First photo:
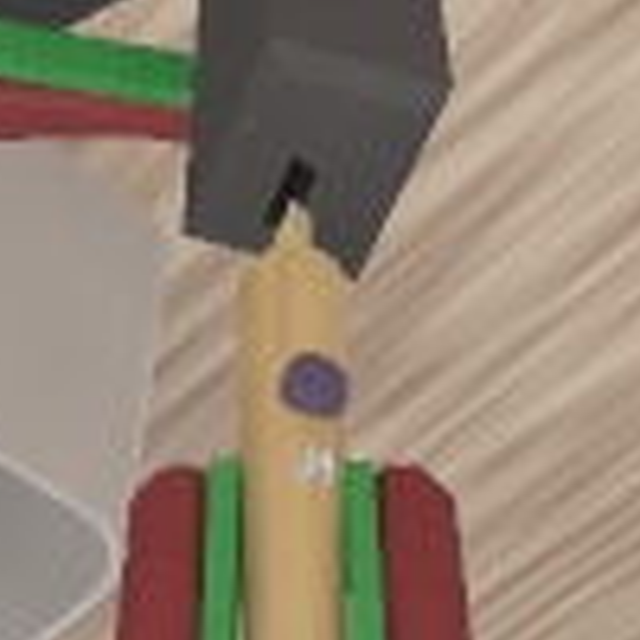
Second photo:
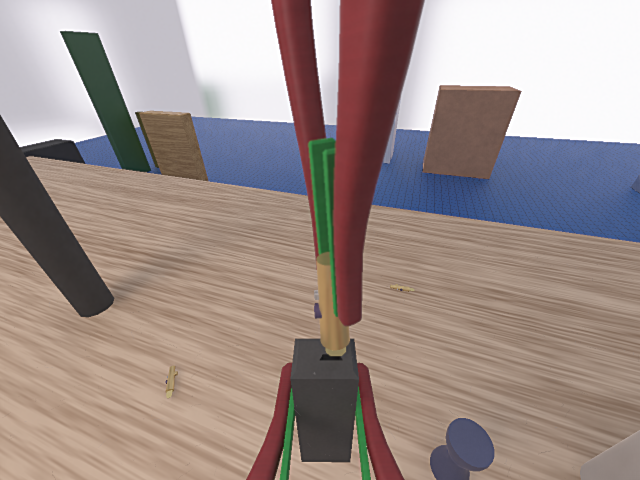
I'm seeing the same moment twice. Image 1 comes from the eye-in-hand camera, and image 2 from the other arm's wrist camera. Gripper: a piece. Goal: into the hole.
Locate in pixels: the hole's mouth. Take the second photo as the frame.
(331, 357)
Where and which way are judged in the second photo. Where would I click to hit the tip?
(336, 354)
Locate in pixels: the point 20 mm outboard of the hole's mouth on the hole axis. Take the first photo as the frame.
(293, 464)
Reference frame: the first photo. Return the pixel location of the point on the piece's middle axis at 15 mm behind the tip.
(291, 401)
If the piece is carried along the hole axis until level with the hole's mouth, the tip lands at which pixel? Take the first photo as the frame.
(289, 212)
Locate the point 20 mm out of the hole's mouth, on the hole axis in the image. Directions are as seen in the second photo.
(331, 303)
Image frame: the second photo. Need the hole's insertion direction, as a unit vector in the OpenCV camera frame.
[0.02, 0.85, 0.52]
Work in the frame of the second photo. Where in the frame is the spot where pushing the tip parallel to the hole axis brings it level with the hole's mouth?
(336, 356)
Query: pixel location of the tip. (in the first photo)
(289, 217)
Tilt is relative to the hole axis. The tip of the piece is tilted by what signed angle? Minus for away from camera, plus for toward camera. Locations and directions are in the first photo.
-3°
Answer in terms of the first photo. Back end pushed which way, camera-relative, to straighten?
Away from the camera.
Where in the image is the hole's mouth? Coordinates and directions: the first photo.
(291, 195)
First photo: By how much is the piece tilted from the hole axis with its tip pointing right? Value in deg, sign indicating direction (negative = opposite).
0
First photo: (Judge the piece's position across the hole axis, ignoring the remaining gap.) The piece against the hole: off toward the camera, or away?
away
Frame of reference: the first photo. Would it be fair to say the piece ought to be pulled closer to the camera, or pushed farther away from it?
pulled
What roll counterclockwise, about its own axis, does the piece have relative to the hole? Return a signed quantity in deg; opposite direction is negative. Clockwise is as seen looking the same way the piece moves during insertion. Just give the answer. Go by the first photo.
-1
